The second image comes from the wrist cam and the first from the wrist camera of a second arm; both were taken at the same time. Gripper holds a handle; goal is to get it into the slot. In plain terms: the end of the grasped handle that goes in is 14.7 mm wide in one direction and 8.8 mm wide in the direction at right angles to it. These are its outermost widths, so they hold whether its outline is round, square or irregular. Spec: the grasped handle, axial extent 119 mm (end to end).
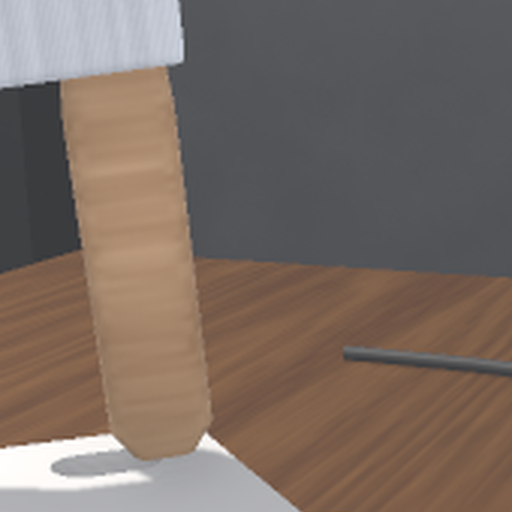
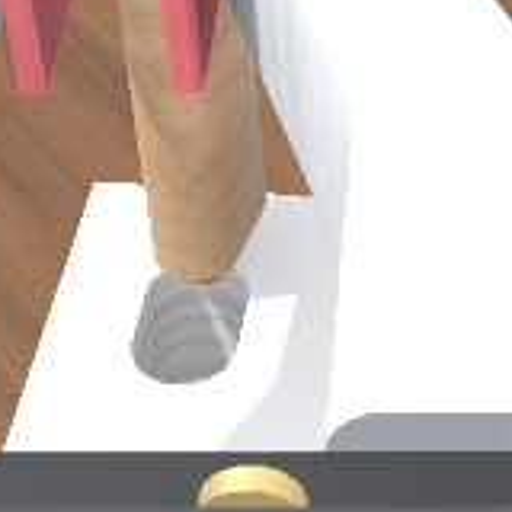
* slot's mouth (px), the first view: (106, 462)
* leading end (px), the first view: (165, 452)
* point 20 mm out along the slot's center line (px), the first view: (97, 324)
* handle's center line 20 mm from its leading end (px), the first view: (146, 315)
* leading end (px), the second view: (214, 250)
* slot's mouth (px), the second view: (191, 319)
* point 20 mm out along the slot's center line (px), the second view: (184, 161)
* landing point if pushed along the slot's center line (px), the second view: (214, 254)
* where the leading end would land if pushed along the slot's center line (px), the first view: (165, 456)
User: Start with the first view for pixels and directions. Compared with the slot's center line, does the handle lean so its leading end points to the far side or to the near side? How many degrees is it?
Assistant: 1° to the near side
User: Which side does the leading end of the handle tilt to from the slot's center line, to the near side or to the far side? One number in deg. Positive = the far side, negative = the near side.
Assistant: -1
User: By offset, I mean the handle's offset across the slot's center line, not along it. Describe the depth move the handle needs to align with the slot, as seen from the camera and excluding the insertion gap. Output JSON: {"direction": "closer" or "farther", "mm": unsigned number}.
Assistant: {"direction": "closer", "mm": 1.7}
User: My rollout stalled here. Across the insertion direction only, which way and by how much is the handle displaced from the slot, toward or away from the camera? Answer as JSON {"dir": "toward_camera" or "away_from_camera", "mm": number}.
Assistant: {"dir": "away_from_camera", "mm": 1.7}
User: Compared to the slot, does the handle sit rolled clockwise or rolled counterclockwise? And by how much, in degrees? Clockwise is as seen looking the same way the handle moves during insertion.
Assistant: 14° clockwise
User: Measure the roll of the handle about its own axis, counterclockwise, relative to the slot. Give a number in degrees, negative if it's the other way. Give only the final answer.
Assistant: -14
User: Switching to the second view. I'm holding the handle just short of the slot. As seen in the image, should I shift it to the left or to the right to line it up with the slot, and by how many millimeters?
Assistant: To the left, 2.5 mm
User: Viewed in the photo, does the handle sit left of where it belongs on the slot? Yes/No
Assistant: No
